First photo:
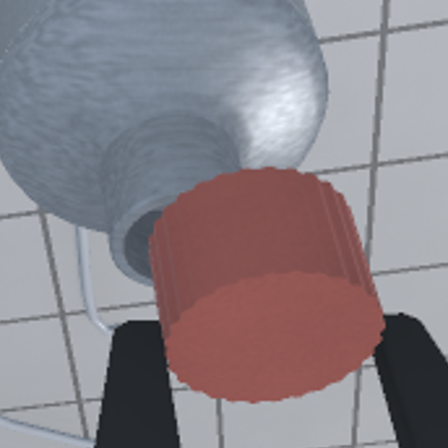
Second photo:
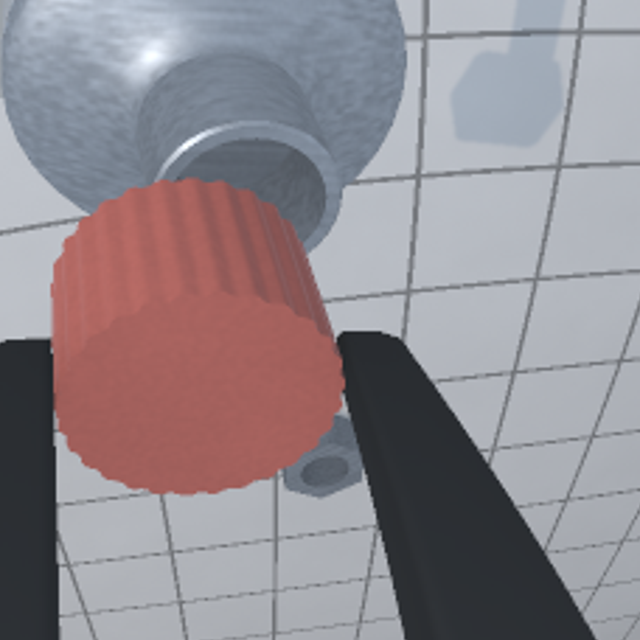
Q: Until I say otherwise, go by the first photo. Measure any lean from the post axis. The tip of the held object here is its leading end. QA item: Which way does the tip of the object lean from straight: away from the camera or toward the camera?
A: The tip leans 2° toward the camera.
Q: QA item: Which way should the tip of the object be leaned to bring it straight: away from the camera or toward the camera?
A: The tip should be leaned 2° away from the camera.
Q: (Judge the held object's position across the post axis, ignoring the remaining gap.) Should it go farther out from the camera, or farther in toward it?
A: Farther out from the camera, 3.8 mm.
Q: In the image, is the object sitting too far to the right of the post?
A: Yes
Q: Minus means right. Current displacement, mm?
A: -8.0 mm
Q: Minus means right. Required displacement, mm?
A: 8.0 mm
